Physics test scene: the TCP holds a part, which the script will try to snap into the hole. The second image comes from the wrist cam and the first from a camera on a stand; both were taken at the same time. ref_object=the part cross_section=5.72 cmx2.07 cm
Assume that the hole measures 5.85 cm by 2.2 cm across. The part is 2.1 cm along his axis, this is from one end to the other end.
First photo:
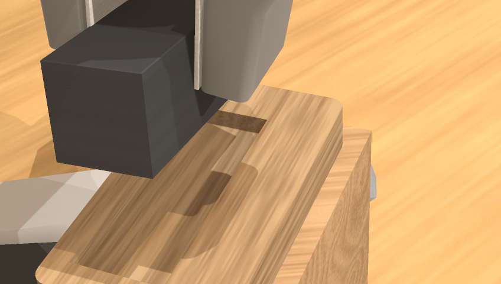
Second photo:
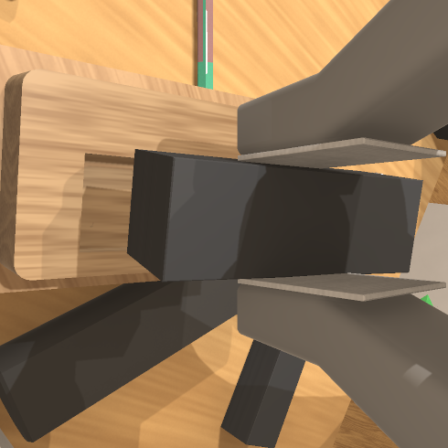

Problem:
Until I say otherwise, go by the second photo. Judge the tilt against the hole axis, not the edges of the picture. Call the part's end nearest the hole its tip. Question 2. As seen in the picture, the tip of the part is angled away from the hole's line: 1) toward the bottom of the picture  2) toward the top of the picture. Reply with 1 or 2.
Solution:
2
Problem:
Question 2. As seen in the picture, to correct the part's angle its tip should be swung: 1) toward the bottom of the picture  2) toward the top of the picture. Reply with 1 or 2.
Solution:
1
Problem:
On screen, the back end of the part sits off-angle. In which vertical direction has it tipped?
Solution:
Down
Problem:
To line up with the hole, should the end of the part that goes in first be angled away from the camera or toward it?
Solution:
toward
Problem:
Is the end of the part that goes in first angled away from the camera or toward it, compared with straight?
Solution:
away
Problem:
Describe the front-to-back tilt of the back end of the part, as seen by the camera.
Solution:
Leaning toward the camera
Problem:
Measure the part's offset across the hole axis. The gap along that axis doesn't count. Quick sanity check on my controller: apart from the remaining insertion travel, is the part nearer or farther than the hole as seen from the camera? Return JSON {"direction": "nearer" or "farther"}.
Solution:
{"direction": "farther"}
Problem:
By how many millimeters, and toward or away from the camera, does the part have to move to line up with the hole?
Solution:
0.7 mm toward the camera.
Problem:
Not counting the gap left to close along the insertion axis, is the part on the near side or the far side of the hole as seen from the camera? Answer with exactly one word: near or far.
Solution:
far
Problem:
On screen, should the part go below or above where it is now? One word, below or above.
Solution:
below
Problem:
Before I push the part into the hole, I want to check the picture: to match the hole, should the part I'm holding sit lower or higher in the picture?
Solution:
lower
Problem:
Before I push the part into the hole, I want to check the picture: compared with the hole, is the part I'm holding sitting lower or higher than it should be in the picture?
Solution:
higher
